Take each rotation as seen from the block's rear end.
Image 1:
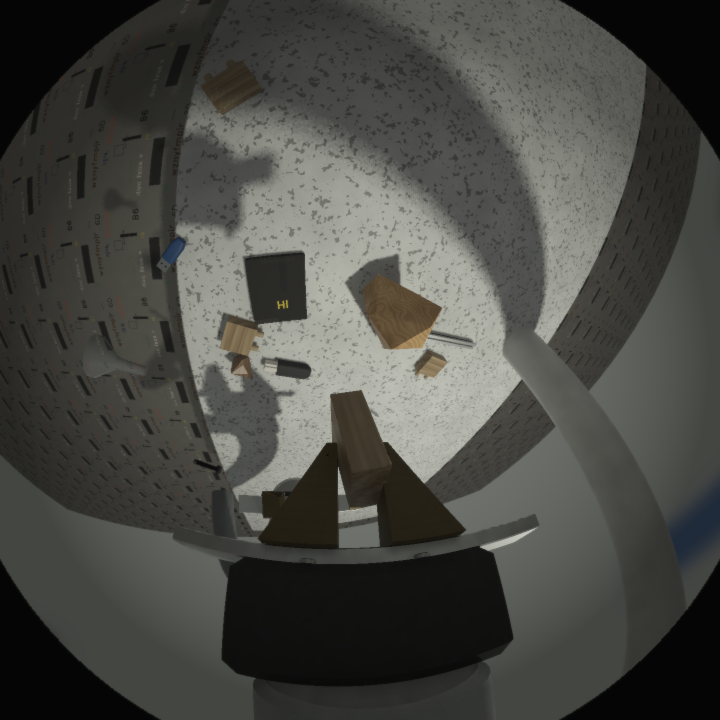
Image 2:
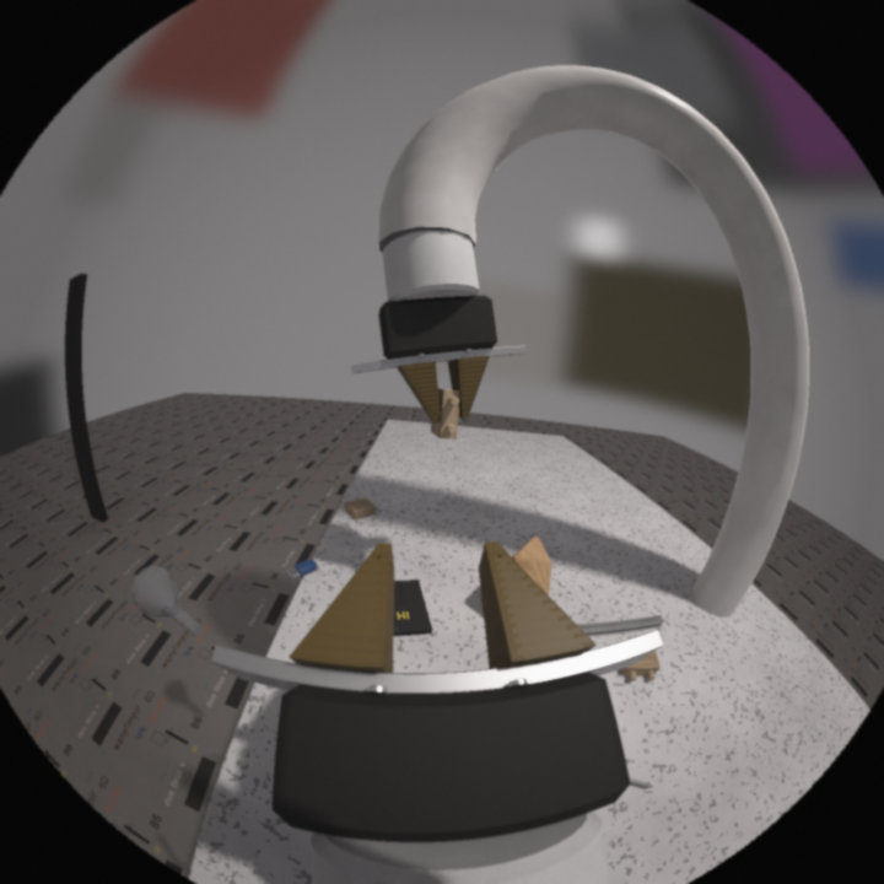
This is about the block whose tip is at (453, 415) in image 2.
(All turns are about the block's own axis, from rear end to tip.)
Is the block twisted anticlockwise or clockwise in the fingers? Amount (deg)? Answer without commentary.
Anticlockwise, 11.9 deg
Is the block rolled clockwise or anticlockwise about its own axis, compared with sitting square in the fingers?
Anticlockwise
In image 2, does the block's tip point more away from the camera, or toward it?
Toward
